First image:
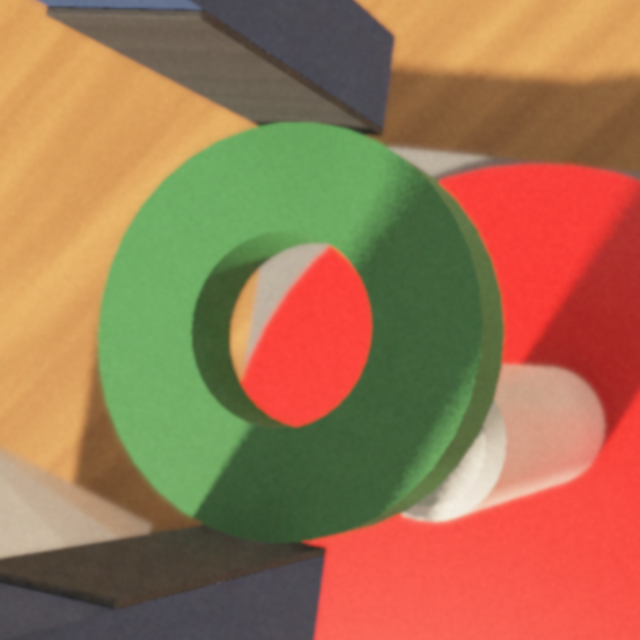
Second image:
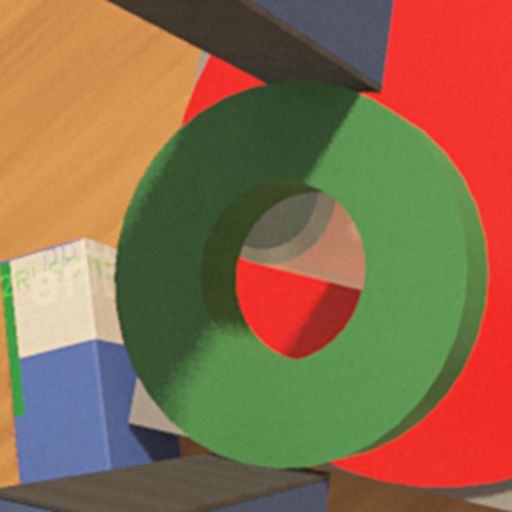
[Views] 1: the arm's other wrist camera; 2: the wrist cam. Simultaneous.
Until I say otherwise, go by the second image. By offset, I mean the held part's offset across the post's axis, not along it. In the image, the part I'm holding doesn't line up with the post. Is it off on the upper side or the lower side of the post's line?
lower
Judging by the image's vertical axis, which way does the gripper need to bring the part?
Up
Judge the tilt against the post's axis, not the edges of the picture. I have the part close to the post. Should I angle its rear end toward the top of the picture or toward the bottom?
Top
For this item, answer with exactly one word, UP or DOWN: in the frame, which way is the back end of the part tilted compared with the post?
DOWN
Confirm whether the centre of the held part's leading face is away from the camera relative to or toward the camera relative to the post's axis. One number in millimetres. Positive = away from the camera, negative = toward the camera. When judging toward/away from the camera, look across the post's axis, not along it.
-13.4
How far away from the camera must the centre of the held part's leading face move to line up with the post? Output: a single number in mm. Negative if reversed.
13.4
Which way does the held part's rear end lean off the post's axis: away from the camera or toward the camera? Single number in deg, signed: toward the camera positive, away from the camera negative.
-1
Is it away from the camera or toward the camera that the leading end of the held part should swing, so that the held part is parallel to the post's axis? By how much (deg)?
Away, 1 degree
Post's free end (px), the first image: (422, 440)
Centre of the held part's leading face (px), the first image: (313, 334)
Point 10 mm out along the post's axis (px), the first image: (391, 444)
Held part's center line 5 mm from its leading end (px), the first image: (295, 331)
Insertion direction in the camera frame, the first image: [0.36, 0.08, 0.93]
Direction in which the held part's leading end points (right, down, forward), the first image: [0.34, 0.10, 0.93]
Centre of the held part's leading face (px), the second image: (312, 276)
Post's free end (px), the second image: (265, 193)
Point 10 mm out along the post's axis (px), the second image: (231, 180)
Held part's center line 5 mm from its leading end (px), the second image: (295, 273)
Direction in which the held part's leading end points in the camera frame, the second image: [0.34, 0.10, 0.93]
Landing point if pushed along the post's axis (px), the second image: (335, 282)
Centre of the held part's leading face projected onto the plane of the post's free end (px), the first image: (340, 337)
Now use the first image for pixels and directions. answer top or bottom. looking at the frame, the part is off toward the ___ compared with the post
top
